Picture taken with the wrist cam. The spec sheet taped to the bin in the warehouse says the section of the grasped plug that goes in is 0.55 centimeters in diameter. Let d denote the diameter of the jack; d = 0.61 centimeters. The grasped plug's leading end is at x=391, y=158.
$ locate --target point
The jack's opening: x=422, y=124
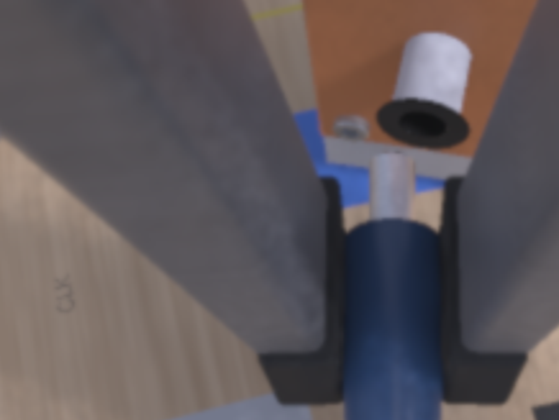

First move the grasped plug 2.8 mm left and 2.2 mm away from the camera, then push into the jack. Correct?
No. That move goes the wrong way. Swing the grasped plug's tail end 10° left, pivoting on its tip. Shift the grasped plug 2.8 mm right and 2.2 mm away from the camera. Then slide it straight in.
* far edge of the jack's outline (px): x=420, y=136
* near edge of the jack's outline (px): x=425, y=111
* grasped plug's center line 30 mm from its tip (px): x=392, y=392
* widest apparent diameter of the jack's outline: 49 px
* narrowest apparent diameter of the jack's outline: 25 px
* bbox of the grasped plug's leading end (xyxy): [375, 150, 407, 165]
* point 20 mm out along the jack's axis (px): x=394, y=261
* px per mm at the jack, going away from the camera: 4.1
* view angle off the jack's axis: 57°
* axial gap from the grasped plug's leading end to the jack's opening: 7.3 mm
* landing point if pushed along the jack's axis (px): x=402, y=110
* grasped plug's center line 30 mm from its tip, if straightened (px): x=344, y=387
